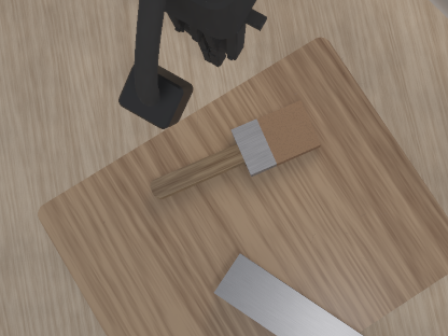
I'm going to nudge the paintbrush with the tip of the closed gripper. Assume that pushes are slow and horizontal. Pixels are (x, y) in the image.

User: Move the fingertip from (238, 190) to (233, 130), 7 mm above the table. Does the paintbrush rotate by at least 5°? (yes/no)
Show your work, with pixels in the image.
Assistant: In the image, it goes mostly up.
The center of mass is at (246, 151).
The push's line passes left of the center of mass.
Pushing up, left of the center of mass, turns it clockwise.
Answer: yes
